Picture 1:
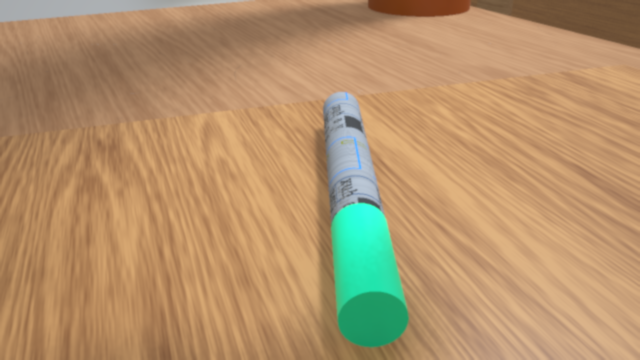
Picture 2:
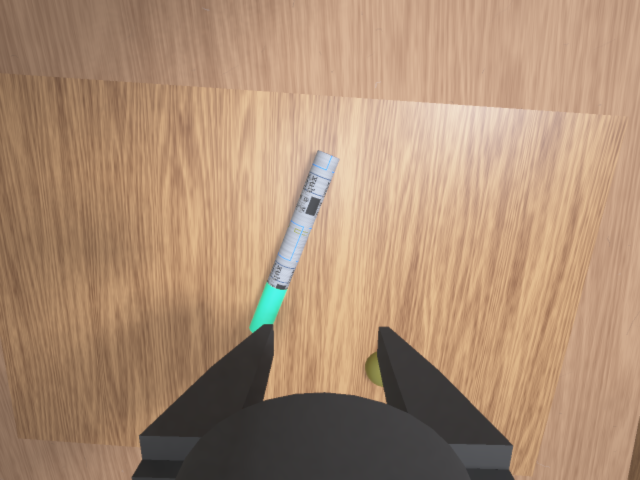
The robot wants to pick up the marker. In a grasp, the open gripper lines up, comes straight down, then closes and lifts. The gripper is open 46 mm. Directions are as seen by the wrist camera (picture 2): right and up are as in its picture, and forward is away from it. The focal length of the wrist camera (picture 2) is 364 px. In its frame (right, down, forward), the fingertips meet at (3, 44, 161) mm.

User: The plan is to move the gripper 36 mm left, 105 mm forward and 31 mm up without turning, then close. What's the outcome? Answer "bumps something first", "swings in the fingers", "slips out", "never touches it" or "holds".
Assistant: holds

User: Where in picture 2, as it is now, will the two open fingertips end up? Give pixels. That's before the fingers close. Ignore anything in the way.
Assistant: (242, 258) and (305, 259)

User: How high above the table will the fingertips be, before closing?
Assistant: 4 mm
